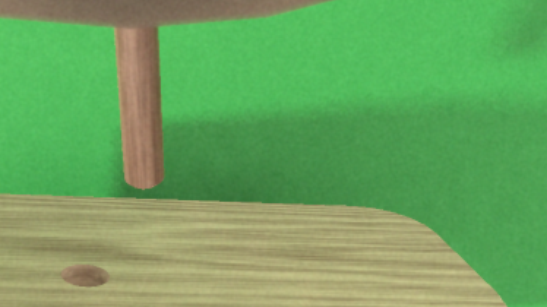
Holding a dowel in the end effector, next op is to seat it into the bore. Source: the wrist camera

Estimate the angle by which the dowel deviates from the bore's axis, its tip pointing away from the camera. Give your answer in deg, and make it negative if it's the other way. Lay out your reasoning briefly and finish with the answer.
If it were straight, the dowel would be seen about 69° from end-on
It's seen about 54° from end-on
Its tail end leans 69 - 54 = 15° towards the camera, so its tip points away from the camera
Final answer: 15

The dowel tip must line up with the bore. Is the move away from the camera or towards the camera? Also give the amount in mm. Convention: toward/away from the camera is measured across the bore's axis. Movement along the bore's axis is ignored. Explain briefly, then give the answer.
Tip at (144, 179), bore at (85, 275)
Gap along the axis ≈ 11.2 mm
Pushed straight in, it lands at (136, 261)
Its miss has a component of 17.9 px away from the camera
Scale that way ≈ 3.56 px/mm
Offset = 17.9 / 3.56 = 5.0 mm
Final answer: 5.0 mm towards

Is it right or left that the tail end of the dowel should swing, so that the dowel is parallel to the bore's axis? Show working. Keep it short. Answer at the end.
Tip at (144, 179)
20 mm back along its center line: (136, 34)
If it were straight, that would be at (160, 19)
The difference has a component of 22.8 px left
At about 8.77 px/mm, that's 22.8 / 8.77 = 2.6 mm
Its tail end leans asin(2.6 / 20) = 7° that way, so its tip points right
Final answer: Right
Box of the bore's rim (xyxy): [60, 264, 109, 286]
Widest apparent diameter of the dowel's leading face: 30 px
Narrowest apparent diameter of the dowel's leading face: 18 px
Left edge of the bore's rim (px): (60, 273)
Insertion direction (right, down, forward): [-0.09, 0.94, 0.32]
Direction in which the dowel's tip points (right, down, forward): [0.05, 0.83, 0.56]
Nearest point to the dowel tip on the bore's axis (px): (92, 190)
